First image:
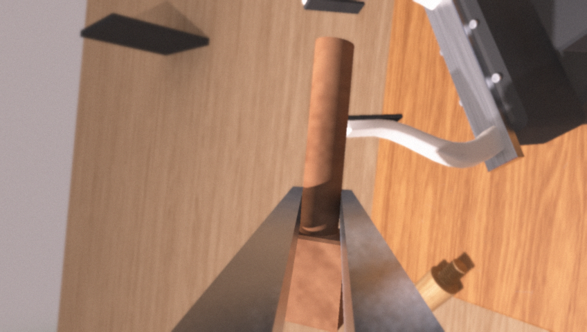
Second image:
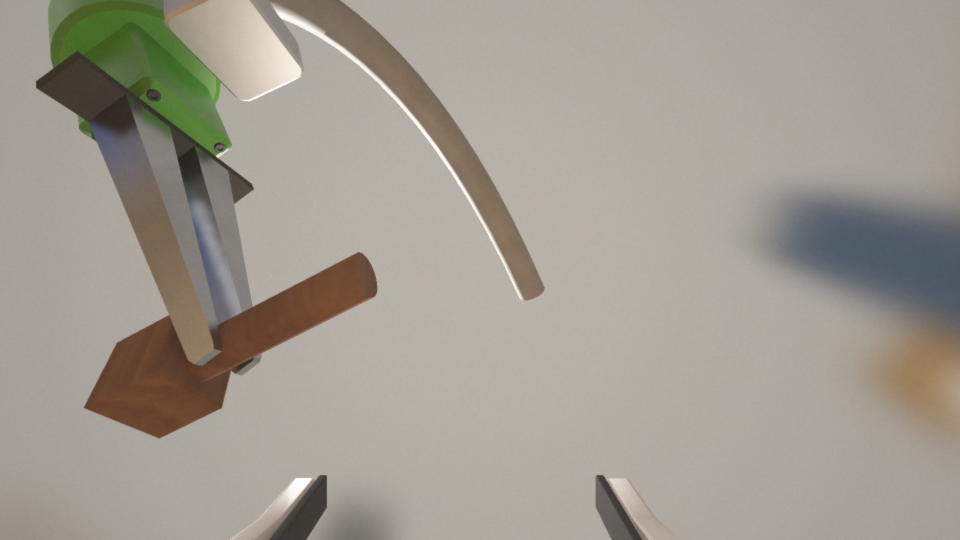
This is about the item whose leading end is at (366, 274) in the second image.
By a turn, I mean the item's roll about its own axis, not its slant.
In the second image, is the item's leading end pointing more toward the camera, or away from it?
toward
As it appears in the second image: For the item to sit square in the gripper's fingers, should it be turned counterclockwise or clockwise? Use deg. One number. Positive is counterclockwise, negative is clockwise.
18
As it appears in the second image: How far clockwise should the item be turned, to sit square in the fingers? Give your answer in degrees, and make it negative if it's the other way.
-18
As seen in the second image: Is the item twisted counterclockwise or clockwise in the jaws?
clockwise
